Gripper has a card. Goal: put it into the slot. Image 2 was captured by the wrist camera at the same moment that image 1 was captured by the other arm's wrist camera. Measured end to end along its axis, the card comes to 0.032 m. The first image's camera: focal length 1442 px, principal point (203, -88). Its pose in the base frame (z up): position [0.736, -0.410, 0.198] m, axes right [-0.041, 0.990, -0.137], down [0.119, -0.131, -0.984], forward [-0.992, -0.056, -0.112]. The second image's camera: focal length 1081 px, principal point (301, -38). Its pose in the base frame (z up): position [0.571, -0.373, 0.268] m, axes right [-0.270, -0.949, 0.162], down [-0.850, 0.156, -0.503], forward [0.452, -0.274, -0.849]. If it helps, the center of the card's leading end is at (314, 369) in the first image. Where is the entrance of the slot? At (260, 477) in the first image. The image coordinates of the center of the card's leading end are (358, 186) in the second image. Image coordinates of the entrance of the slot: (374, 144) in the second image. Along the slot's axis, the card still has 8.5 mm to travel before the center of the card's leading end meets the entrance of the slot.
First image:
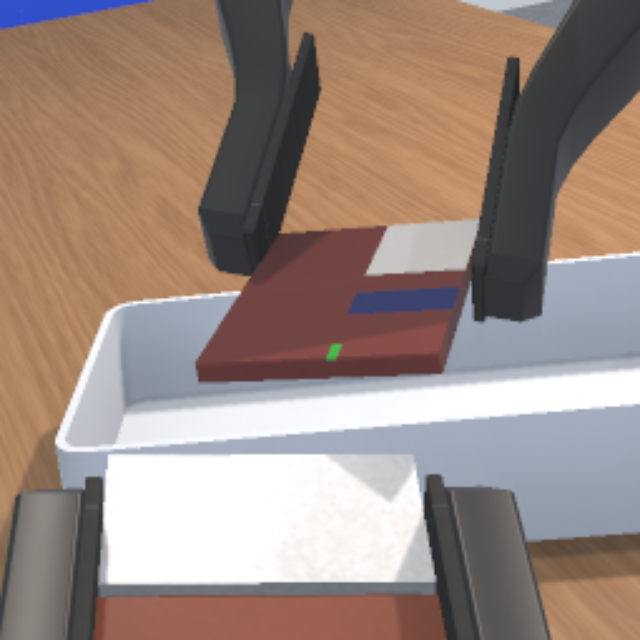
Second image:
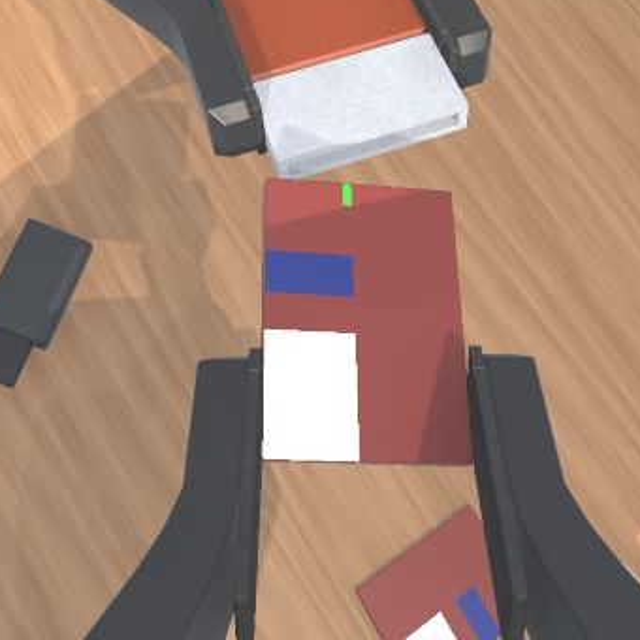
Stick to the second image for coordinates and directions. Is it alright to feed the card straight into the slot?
No. Swing the card's back end 20° right and 8° to the near side, pivoting on its leading end. Turn it 14° counterclockwise, as seen from its back end. Move the card 4.2 mm right and 5.8 mm to the far side. Then push it straight in.
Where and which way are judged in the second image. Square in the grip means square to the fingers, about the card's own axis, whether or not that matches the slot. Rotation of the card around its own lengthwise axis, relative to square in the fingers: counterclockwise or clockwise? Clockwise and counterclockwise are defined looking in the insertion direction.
clockwise
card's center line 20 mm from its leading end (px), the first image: (358, 278)
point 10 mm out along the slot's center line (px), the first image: (256, 398)
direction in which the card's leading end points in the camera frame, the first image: [-0.31, 0.19, -0.93]
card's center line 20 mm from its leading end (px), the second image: (364, 350)
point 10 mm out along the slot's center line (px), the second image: (401, 204)
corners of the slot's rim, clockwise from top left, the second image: (287, 164), (458, 112), (458, 124), (289, 176)
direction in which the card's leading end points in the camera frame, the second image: [-0.01, -0.84, 0.54]
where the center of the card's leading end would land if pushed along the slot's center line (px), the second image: (336, 134)
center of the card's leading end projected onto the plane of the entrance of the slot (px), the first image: (321, 436)
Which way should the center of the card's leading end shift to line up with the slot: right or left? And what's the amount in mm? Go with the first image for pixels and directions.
5.7 mm left
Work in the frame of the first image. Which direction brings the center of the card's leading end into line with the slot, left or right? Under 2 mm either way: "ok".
left
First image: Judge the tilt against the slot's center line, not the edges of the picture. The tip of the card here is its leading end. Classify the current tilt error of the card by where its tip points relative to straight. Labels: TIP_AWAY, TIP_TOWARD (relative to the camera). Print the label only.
TIP_TOWARD
